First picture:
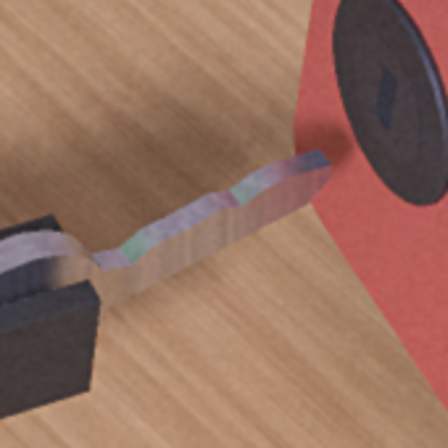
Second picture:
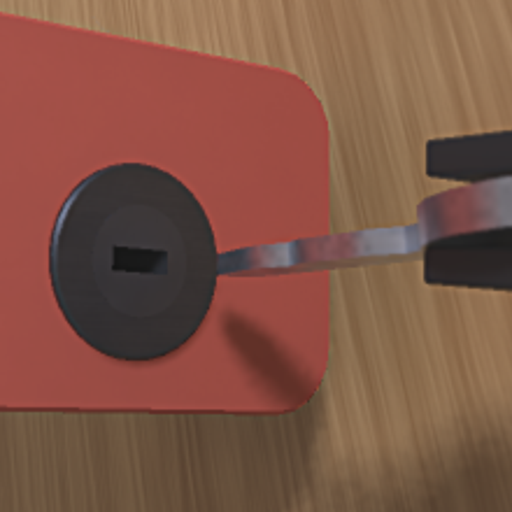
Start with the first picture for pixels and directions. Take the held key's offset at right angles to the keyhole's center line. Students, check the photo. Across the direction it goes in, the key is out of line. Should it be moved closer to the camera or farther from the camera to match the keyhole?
Closer
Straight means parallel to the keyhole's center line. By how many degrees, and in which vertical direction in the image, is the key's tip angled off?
7.0° up
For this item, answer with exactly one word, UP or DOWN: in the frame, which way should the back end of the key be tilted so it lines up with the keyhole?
UP
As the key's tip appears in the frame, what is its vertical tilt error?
Tip tilted up
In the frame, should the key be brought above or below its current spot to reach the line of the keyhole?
Above
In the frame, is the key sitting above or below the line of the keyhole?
Below
